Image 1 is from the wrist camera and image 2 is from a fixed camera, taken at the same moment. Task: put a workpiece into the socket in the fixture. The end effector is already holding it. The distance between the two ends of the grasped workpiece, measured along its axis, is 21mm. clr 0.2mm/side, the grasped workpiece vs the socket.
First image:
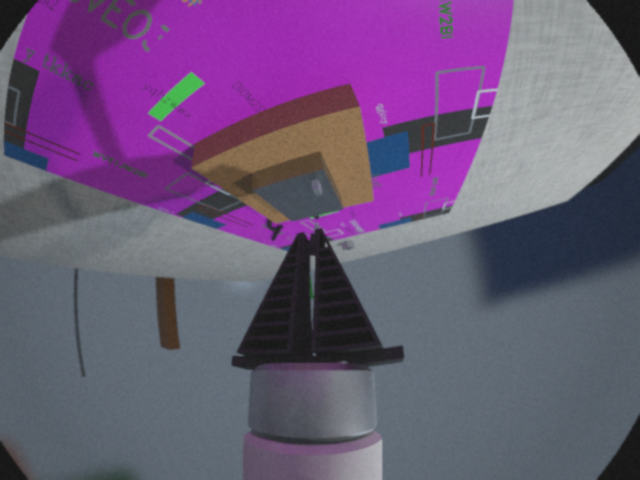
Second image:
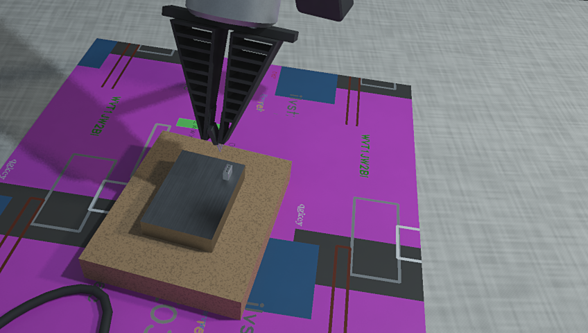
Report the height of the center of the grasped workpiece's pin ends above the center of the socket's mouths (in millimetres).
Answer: 20.4
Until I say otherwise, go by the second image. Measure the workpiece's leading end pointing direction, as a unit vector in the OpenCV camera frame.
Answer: [0.23, 0.70, 0.68]
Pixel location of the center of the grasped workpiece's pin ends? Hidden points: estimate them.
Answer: x=221, y=148
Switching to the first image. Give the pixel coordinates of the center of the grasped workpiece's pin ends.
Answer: x=317, y=223
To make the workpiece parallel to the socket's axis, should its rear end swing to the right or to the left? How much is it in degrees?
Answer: 17° right
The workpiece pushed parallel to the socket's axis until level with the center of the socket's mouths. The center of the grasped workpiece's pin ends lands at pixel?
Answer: x=313, y=195
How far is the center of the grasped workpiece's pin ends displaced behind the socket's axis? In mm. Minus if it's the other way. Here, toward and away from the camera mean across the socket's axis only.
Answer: 3.1
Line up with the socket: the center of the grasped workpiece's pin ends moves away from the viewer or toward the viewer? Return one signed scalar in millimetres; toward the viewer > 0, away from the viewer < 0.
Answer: 3.1
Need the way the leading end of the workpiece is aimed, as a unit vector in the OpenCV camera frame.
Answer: [0.16, -0.98, 0.09]
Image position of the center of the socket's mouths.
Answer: x=317, y=192
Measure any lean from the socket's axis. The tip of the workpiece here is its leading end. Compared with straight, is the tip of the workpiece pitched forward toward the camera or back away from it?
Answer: The tip is pitched forward toward the camera.
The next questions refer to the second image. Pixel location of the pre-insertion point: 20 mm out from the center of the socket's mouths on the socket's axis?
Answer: x=227, y=148
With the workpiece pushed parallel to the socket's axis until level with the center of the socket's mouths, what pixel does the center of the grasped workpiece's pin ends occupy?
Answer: x=221, y=169
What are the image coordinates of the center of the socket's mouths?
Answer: x=227, y=168
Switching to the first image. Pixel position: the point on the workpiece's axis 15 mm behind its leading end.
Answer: x=313, y=246
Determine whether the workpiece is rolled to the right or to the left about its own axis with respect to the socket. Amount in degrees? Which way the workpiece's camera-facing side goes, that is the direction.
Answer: Hard to tell from this view: probably between 21° left and 15° right. A closer look or another angle would help.
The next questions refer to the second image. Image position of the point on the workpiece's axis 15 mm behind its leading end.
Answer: x=214, y=132
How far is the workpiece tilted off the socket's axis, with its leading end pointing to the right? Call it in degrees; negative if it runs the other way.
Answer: 19
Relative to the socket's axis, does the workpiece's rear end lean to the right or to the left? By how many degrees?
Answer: 19° left
